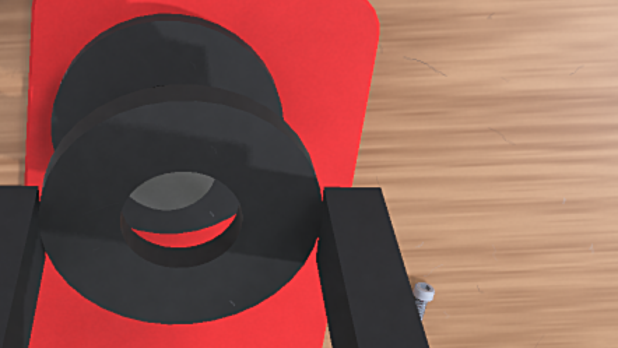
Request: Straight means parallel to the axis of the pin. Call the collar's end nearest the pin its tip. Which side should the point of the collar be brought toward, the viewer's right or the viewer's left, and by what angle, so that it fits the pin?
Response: The viewer's right, 3°
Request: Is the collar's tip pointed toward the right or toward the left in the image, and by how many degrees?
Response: Toward the left, 3°
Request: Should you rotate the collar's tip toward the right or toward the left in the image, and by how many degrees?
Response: Toward the right, 3°
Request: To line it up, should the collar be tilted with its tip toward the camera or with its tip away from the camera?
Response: Tilt it 9° with its tip away from the camera.
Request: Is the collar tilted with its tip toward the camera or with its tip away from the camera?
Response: It's tilted 9° with its tip toward the camera.
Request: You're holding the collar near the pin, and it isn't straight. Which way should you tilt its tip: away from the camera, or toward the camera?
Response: away
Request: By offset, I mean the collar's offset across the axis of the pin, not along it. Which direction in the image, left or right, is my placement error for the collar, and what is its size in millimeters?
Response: Right, 2.8 mm
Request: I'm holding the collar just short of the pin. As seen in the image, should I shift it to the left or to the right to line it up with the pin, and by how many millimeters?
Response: To the left, 2.8 mm
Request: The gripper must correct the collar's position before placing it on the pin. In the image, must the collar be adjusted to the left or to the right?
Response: To the left
